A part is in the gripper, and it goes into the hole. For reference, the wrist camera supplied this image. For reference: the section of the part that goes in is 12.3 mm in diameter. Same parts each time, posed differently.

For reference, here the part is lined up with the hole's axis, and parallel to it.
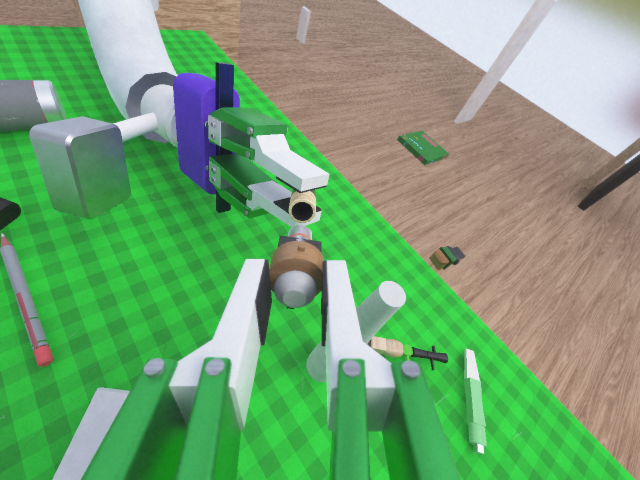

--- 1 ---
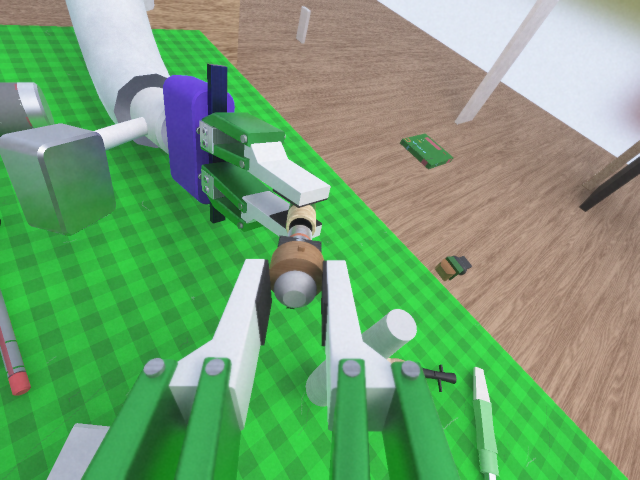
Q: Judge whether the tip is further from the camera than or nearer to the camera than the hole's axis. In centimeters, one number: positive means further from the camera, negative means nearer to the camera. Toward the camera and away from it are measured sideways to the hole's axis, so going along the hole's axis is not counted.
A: 0.00

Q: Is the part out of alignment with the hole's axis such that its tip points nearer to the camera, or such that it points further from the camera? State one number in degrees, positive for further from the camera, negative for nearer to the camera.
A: 0

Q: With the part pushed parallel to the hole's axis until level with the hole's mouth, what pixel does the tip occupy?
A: [300, 228]

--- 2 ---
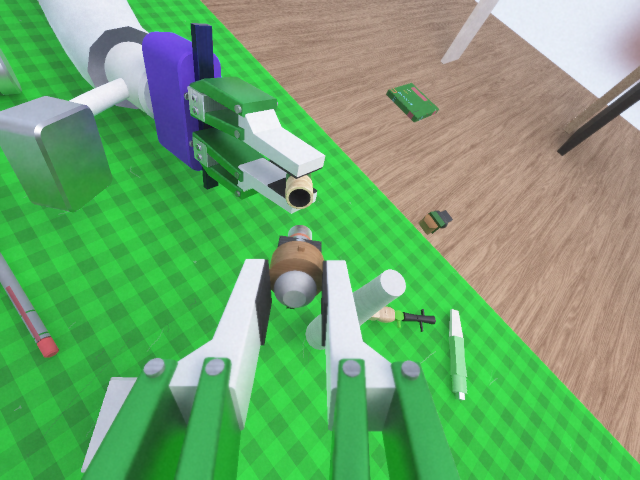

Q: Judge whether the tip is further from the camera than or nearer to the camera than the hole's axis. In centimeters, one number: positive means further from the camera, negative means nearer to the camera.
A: 0.39

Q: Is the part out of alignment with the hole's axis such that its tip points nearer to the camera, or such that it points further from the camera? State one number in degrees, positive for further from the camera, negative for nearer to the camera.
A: 9

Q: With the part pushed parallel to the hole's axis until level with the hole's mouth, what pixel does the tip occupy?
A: [299, 203]
